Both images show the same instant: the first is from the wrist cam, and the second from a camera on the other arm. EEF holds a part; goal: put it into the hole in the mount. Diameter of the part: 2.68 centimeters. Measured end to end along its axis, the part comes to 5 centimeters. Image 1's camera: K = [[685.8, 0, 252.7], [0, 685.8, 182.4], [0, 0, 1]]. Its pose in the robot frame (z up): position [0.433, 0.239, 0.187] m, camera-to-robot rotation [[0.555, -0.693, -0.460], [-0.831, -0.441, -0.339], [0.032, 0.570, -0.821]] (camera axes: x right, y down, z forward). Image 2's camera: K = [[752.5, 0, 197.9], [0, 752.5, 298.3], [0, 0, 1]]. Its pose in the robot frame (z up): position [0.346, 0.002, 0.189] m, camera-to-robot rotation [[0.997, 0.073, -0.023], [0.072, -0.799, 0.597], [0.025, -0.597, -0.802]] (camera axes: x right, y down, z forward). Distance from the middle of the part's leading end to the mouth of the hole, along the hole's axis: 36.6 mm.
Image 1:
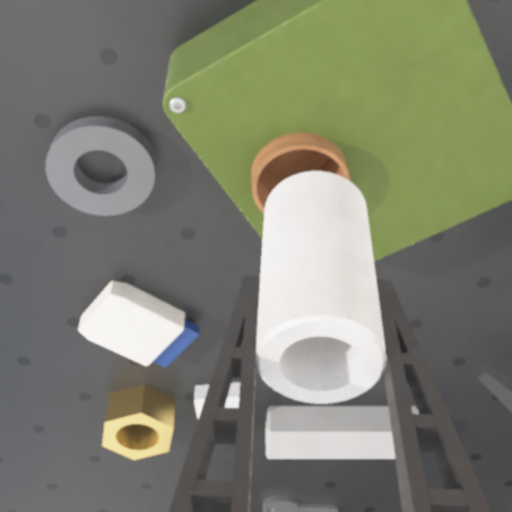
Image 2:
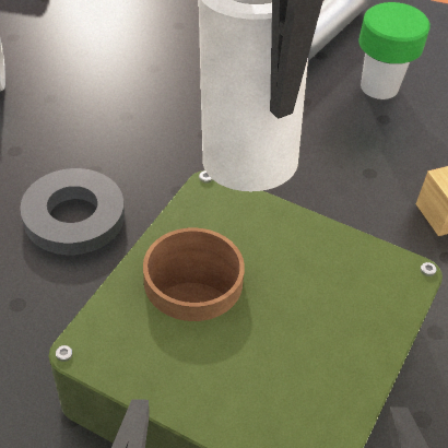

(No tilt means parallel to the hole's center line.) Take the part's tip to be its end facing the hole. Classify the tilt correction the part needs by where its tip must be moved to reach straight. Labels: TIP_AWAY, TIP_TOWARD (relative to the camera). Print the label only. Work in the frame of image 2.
TIP_AWAY
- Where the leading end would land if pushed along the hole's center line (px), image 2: [241, 245]
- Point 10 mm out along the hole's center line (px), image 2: [194, 244]
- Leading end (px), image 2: [250, 159]
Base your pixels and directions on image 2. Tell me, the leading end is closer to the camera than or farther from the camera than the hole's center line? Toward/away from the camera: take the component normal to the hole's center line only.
Farther
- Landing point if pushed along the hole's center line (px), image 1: [302, 140]
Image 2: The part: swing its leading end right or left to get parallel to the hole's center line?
Left
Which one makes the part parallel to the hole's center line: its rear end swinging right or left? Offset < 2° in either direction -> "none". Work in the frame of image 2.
Right
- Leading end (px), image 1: [315, 213]
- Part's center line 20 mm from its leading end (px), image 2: [252, 99]
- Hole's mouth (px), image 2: [193, 265]
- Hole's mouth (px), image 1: [300, 187]
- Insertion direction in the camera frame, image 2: [-0.03, 0.60, 0.80]
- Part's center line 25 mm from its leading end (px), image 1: [317, 278]
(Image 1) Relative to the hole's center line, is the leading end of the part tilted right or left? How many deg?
5° right
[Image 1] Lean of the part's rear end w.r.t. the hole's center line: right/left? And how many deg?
5° left
